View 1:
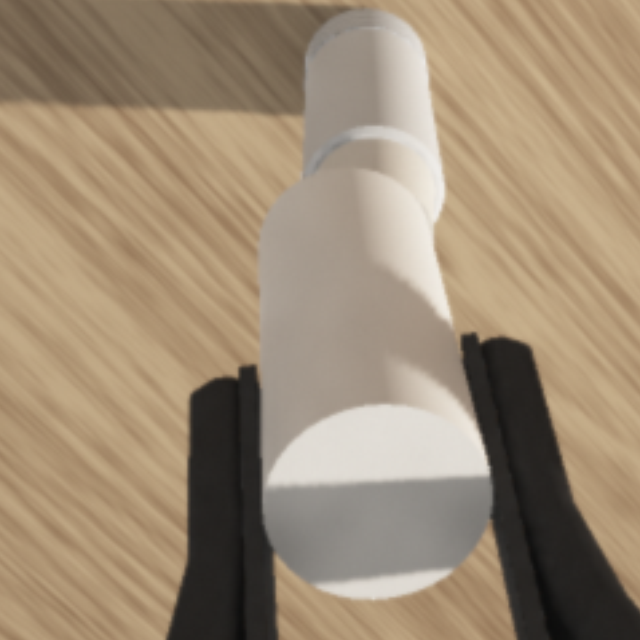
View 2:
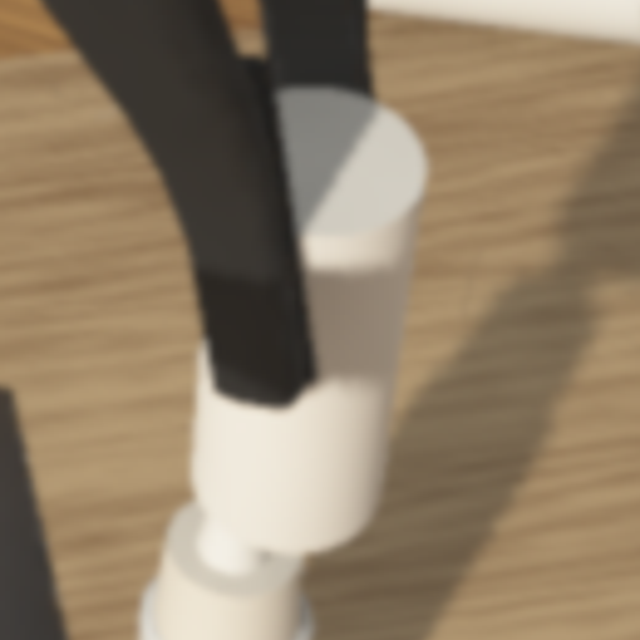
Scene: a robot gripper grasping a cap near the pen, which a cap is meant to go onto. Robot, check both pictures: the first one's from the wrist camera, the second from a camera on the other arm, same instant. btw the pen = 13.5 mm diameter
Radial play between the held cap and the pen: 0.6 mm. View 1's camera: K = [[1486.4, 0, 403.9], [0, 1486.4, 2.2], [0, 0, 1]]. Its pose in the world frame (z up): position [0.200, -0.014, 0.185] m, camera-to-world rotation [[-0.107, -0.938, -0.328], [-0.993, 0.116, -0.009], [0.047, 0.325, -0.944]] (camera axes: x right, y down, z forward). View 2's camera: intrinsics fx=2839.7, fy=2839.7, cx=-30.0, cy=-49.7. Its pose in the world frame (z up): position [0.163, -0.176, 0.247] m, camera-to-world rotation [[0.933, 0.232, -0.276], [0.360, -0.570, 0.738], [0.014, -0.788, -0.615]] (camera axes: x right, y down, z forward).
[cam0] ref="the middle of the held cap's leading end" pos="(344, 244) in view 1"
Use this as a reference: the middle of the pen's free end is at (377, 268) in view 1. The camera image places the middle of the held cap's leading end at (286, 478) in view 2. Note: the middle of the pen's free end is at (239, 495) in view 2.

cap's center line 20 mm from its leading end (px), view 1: (359, 355)
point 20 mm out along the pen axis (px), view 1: (384, 383)
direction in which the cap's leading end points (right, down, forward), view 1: [-0.10, -0.32, 0.94]
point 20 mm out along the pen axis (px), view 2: (257, 335)
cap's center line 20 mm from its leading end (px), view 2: (302, 327)
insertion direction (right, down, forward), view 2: [-0.01, 0.79, 0.62]
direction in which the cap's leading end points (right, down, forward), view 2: [0.01, 0.76, 0.65]
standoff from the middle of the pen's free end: 1 mm
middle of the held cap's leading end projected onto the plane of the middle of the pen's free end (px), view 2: (285, 483)
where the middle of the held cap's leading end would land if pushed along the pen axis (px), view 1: (344, 241)
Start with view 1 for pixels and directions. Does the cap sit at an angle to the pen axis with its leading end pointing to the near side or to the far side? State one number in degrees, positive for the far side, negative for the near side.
0
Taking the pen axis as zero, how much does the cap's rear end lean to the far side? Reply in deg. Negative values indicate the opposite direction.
0
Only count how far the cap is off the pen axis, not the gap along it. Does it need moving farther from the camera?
Yes.
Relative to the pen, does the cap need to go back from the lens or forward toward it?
Back from the lens, 3 mm.
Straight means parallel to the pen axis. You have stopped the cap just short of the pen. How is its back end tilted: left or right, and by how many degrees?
Right, 3°
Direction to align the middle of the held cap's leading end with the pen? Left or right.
right
